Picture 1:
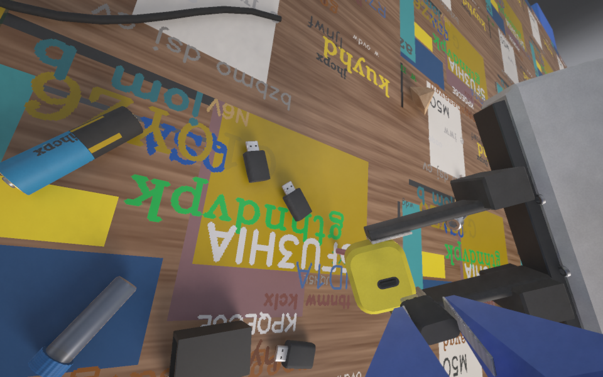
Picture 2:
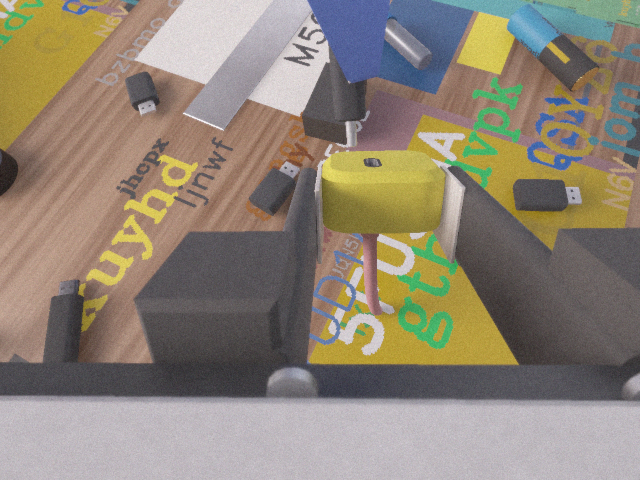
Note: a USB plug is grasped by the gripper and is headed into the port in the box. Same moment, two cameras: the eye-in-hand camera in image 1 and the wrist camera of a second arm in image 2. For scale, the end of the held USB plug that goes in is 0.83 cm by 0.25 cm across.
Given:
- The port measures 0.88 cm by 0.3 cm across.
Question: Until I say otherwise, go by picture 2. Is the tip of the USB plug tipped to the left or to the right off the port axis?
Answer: Right
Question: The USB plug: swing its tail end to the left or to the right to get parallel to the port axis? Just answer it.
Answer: Right
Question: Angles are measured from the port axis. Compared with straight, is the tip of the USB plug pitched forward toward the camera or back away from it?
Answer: The tip is pitched back away from the camera.
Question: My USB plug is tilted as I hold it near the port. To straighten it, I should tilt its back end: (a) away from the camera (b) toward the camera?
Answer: a
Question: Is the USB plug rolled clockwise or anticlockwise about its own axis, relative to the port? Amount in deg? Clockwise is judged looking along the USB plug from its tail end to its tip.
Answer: 0.3° clockwise
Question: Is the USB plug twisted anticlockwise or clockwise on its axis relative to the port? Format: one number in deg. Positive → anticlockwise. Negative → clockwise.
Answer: -0.3
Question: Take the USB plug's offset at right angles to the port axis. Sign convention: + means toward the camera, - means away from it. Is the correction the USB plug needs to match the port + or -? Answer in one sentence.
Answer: The correction is -.
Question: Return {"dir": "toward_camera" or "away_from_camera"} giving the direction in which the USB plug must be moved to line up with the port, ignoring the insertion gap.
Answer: {"dir": "away_from_camera"}
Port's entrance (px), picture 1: x=388, y=283
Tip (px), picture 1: x=408, y=298
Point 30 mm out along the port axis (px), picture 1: x=405, y=311
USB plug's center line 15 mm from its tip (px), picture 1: x=425, y=315
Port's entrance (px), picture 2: x=372, y=162
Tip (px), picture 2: x=352, y=142
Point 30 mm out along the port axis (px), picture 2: x=376, y=40
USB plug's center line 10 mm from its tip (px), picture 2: x=349, y=101
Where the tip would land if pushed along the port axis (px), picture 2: x=351, y=168
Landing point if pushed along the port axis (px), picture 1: x=404, y=292
